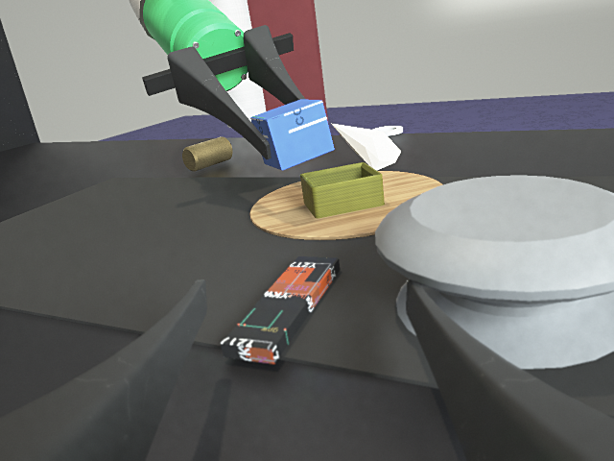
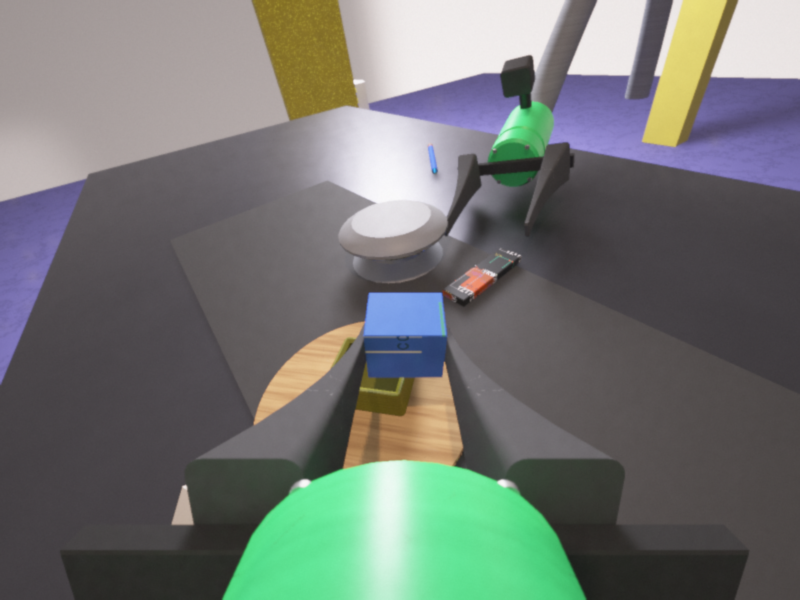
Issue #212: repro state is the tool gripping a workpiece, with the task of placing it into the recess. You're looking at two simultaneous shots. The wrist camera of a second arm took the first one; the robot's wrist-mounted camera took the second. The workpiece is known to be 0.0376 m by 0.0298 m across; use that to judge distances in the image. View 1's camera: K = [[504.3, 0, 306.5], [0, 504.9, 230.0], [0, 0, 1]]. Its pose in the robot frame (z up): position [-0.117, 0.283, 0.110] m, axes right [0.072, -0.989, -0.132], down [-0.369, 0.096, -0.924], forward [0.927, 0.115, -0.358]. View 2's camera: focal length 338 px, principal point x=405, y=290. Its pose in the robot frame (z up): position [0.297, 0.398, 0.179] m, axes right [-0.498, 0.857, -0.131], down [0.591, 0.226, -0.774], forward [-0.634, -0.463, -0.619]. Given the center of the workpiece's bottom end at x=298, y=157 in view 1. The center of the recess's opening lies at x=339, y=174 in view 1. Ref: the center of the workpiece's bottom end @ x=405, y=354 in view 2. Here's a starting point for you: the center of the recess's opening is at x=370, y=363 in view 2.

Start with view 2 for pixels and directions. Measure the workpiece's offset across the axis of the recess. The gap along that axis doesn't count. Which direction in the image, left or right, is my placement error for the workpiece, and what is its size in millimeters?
Right, 20.6 mm

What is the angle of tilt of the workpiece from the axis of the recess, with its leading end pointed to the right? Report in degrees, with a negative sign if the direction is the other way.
-7

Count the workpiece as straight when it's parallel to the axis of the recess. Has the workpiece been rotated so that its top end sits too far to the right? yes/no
yes

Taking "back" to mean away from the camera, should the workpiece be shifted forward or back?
back

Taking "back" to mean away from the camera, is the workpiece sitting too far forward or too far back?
too far forward

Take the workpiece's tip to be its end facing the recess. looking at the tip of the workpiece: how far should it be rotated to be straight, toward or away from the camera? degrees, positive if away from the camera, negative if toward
-3°

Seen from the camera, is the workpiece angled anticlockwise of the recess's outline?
Yes
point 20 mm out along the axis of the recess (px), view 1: x=336, y=144
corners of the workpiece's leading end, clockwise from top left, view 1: x=265, y=164, x=313, y=145, x=333, y=150, x=282, y=170
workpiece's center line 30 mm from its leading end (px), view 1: x=286, y=111
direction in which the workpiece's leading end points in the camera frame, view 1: [0.26, 0.89, 0.38]
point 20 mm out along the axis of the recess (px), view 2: x=363, y=340
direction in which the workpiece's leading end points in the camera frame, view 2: [0.00, 0.76, 0.65]
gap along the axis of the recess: 14.9 mm
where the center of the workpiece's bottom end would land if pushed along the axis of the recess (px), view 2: x=408, y=372
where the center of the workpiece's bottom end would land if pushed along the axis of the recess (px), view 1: x=302, y=179

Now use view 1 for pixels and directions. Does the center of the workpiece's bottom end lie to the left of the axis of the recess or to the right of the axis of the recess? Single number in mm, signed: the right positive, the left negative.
-24.8

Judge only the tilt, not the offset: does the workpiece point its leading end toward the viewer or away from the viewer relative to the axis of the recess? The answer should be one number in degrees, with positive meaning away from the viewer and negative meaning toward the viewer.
2

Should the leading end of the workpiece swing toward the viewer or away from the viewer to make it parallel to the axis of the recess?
toward

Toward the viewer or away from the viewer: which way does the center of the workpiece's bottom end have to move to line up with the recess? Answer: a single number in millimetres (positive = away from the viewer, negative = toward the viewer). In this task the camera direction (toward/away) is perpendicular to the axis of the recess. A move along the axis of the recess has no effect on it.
2.1
